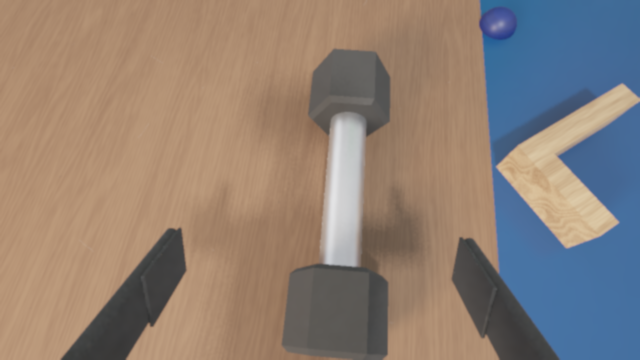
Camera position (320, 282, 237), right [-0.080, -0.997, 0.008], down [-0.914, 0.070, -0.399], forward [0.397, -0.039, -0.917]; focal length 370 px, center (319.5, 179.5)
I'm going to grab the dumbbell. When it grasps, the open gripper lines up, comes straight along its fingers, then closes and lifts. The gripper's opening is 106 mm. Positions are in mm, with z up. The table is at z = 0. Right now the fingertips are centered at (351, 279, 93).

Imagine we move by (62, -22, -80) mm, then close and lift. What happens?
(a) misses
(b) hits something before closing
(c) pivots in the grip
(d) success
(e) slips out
d

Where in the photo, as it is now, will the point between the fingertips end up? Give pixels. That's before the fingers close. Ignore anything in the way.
(344, 183)

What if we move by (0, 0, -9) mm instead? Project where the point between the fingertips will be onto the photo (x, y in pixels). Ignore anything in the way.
(319, 258)

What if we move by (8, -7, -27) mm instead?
(331, 248)

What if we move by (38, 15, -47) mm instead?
(285, 205)
